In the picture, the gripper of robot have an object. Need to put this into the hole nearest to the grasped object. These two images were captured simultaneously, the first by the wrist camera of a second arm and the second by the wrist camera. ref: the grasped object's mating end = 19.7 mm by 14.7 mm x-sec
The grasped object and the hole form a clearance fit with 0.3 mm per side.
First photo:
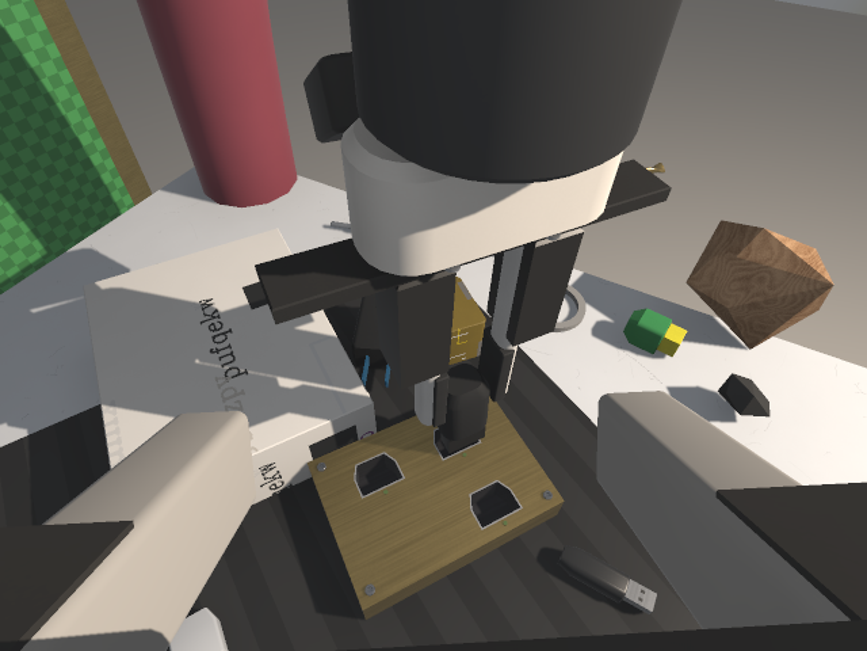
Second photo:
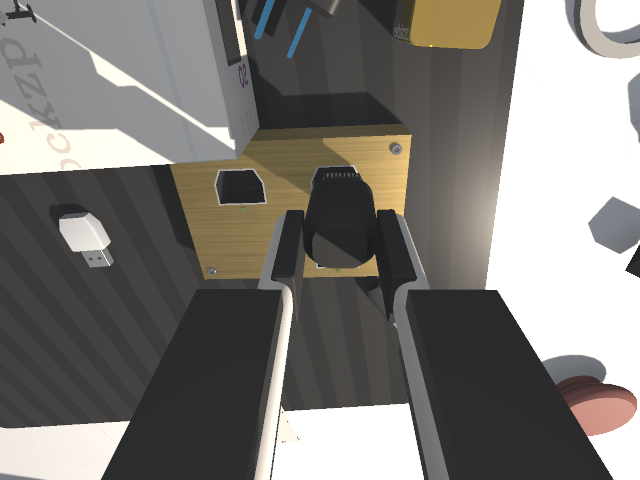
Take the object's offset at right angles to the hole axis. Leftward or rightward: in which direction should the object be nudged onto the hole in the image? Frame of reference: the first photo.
Leftward
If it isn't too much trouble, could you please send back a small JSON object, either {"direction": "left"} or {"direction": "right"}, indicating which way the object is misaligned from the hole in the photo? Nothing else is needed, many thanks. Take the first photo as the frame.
{"direction": "right"}
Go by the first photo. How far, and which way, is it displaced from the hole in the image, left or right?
2.6 mm right
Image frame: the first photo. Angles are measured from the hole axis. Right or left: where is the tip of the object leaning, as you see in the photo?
right
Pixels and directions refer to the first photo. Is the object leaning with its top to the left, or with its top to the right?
Top to the left
